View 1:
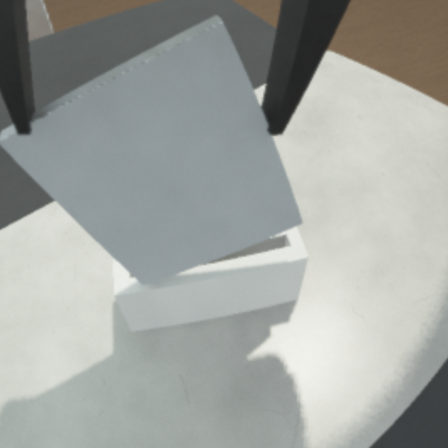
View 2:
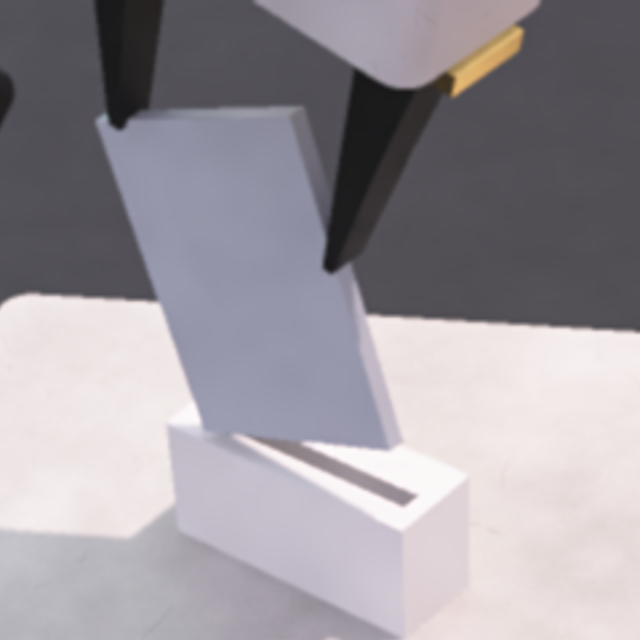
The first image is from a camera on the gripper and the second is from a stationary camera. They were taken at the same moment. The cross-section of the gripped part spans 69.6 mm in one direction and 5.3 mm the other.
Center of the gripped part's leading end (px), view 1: [220, 252]
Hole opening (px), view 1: [210, 257]
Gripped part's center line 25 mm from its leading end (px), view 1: [196, 218]
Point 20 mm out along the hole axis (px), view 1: [207, 228]
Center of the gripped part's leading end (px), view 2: [300, 436]
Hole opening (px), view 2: [308, 455]
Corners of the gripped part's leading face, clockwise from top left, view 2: [203, 431], [216, 422], [403, 442], [390, 452]
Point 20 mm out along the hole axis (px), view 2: [304, 393]
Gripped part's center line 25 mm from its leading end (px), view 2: [272, 351]
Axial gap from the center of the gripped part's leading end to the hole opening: 11.4 mm
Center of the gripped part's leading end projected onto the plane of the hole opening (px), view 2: [302, 471]
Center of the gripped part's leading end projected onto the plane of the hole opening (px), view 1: [220, 267]
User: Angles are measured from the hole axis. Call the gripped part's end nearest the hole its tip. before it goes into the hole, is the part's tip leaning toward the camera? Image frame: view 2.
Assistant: yes
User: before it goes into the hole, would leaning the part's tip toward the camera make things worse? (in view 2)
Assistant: yes
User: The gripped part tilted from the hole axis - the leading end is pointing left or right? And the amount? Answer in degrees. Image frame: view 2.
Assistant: 13 degrees right
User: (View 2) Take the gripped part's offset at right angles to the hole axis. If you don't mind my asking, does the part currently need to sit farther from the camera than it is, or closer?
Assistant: farther
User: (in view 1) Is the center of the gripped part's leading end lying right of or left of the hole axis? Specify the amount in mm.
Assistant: 4.1 mm right
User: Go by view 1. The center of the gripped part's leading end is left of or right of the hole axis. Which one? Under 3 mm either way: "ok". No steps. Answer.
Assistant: Right
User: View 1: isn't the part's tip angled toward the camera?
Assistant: no
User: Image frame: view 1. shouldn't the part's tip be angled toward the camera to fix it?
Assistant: yes
